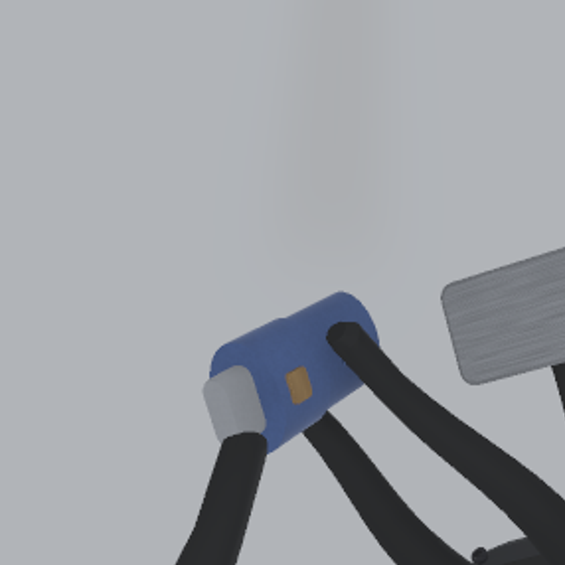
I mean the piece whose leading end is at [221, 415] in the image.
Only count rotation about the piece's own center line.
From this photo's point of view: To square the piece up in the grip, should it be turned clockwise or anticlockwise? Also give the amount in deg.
10 degrees anticlockwise
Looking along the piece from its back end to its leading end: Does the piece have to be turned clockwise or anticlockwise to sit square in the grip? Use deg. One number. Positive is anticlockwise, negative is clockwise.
-10
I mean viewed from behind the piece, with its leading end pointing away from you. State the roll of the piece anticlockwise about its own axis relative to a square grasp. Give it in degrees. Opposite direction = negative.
10
